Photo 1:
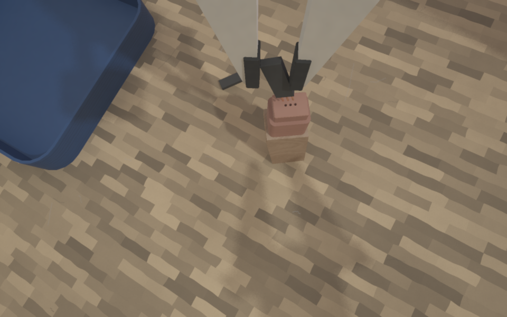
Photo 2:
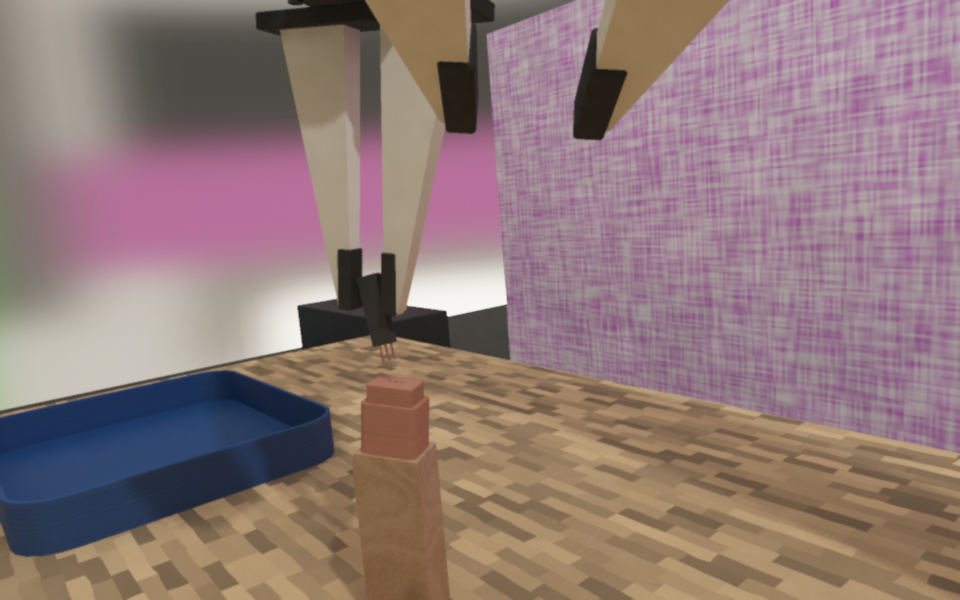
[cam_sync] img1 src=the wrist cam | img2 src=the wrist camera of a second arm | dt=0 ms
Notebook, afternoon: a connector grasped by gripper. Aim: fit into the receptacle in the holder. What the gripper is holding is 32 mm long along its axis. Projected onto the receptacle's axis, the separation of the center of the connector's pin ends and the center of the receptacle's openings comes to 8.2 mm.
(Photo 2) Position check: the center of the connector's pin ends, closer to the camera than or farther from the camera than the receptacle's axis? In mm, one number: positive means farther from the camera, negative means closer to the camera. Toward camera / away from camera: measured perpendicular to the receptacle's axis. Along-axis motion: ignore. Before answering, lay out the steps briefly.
Photo 2: tip at (389, 360), receptacle at (395, 381)
Photo 1: tip at (288, 100), receptacle at (290, 104)
Let g be the gap along the axis, d the offset away from photo 2's camera, and s the offset to the right in photo 2
s ≈ -2.5 mm
In photo 2 it looks 7.8 mm out along the axis: 0.95 g + 0.3 d = 7.8
In photo 1 it looks -1.6 mm across the axis (right is positive): -0.69 d + 0.73 s = -1.6
Solving: g = 8.3 mm, d = -0.3 mm
=> -0.3
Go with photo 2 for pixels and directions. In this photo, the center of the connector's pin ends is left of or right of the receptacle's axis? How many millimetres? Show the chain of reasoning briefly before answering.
Tip at (389, 360), receptacle at (395, 381)
Gap along the axis ≈ 8.2 mm
Pushed straight in, it lands at (388, 381)
Its miss has a component of 6.7 px left
Scale that way ≈ 2.73 px/mm
Offset = 6.7 / 2.73 = 2.5 mm
=> 2.5 mm left
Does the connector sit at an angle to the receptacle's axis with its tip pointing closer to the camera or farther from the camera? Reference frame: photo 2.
Closer
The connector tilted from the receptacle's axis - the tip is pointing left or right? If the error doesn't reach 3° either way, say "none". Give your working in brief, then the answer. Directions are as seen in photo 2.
Tip at (389, 360)
30 mm back along its center line: (369, 280)
If it were straight, that would be at (389, 279)
The difference has a component of 20.0 px left
At about 2.79 px/mm, that's 20.0 / 2.79 = 7.2 mm
Its back end leans asin(7.2 / 30) = 14° that way, so its tip points right
=> Right
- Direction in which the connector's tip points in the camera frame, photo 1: [0.32, 0.29, 0.90]
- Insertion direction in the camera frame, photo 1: [0.01, 0.23, 0.97]
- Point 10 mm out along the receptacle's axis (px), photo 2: (395, 355)
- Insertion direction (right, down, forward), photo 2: [-0.03, 0.98, 0.18]
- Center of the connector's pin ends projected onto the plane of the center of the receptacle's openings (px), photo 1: (286, 107)
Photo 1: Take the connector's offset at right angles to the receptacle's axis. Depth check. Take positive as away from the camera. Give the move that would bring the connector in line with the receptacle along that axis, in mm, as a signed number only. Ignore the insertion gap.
+1.8
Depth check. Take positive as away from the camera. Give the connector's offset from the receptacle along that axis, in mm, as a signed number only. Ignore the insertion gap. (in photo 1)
-1.8
